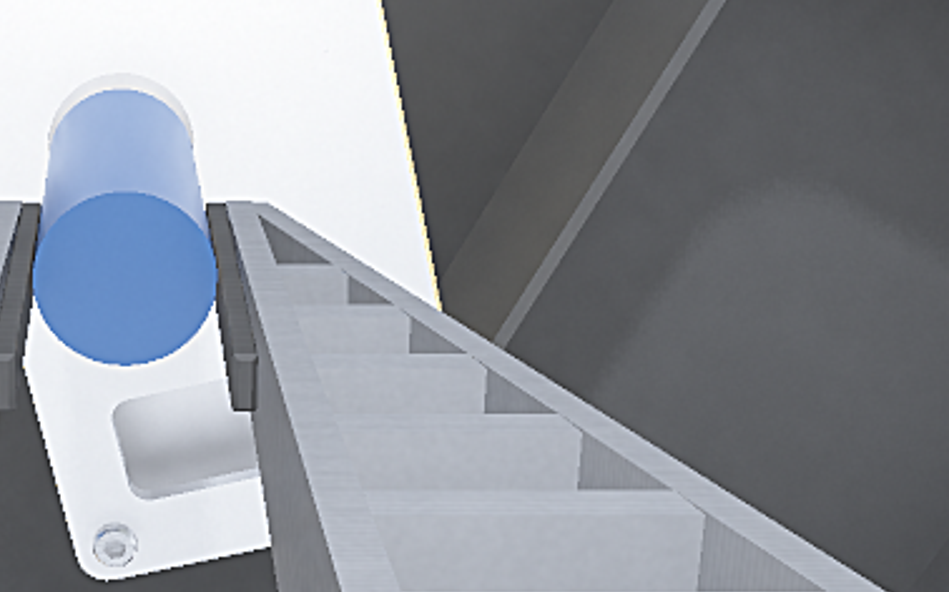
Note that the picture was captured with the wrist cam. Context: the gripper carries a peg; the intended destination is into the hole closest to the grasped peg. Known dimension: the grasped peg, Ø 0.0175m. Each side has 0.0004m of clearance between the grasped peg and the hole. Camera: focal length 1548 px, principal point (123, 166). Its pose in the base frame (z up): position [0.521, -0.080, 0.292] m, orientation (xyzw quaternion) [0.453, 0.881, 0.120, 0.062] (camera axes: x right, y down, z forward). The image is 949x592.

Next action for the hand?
It's lined up and straight, so push it straight in.
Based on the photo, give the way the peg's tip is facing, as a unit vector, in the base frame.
[0.01, -0.01, -1.00]
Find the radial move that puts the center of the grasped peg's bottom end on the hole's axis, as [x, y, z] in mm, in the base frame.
[0.0, 0.0, 0.0]
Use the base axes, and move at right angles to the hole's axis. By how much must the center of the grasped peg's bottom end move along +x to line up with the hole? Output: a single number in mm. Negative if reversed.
0.0
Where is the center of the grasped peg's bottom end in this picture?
(121, 158)
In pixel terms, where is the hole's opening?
(121, 144)
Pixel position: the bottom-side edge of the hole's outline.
(121, 213)
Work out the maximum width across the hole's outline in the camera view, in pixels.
145 px
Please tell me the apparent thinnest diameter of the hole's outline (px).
139 px
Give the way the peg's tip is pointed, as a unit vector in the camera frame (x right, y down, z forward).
[-0.01, -0.27, 0.96]
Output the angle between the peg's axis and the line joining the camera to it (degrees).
15.3 deg
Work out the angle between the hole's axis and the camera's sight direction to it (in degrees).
14.7 deg
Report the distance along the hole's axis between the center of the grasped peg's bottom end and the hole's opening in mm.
Can't tell exactly when looking along the axis: about 3 to 23 mm. A side view would help.
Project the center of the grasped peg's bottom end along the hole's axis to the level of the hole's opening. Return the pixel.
(121, 144)
